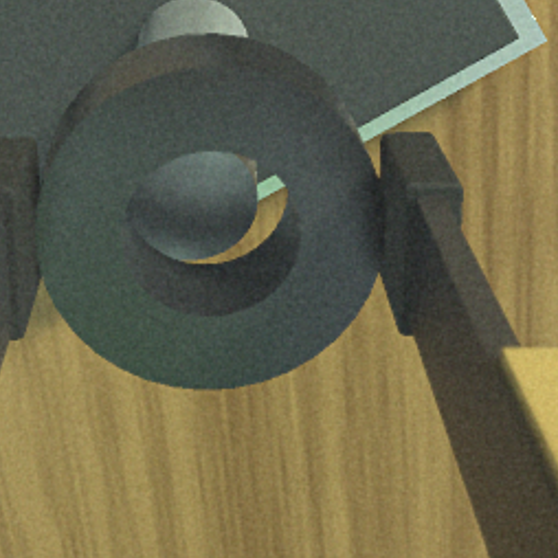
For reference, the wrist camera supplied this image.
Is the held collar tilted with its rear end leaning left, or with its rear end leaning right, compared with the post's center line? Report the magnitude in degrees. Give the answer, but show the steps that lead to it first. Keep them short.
Leading end at (205, 188)
10 mm back along its center line: (208, 215)
If it were straight, that would be at (205, 223)
The difference has a component of 3.2 px right
At about 7.07 px/mm, that's 3.2 / 7.07 = 0.5 mm
Its rear end leans asin(0.5 / 10) = 3° that way, so its leading end points left
So: Right, 3°
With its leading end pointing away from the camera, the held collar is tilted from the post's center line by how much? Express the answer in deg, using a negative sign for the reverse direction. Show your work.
If it were straight, the held collar would be seen about 30° from end-on
It's seen about 22° from end-on
Its rear end leans 30 - 22 = 8° towards the camera, so its leading end points away from the camera
So: 8
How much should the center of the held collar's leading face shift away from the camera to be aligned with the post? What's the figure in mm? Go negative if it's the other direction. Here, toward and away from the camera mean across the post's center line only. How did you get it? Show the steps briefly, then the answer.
Leading end at (205, 188), post at (187, 201)
Gap along the axis ≈ 5.3 mm
Pushed straight on, it lands at (206, 171)
Its miss has a component of 29.7 px towards the camera
Scale that way ≈ 5.69 px/mm
Offset = 29.7 / 5.69 = 5.2 mm
So: 5.2
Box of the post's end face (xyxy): [117, 138, 257, 260]
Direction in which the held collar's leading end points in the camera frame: [-0.03, -0.34, 0.94]
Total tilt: 8°
